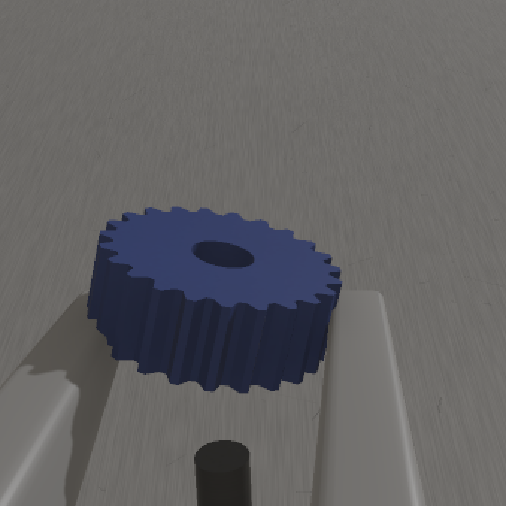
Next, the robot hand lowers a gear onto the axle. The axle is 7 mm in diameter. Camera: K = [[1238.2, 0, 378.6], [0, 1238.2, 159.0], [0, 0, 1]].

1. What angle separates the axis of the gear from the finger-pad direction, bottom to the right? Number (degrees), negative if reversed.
-13.0
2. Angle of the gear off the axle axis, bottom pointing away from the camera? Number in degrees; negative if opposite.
-2.2
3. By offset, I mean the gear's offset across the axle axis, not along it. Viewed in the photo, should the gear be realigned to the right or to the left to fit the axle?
Right
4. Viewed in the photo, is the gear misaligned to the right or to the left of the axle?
Left
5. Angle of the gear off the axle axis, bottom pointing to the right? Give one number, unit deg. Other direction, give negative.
-13.5
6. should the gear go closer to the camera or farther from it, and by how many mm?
closer to the camera, 4.5 mm
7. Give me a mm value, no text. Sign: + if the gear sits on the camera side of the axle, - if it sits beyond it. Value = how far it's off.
-4.5
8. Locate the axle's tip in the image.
[222, 456]
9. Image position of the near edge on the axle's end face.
[223, 472]
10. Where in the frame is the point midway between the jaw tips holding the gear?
[232, 303]
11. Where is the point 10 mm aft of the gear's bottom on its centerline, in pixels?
[221, 259]
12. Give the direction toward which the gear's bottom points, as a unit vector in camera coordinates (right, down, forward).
[-0.22, 0.93, 0.28]
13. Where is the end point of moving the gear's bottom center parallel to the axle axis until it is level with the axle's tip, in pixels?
[212, 436]
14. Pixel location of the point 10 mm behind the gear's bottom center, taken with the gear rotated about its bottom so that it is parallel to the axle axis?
[202, 259]
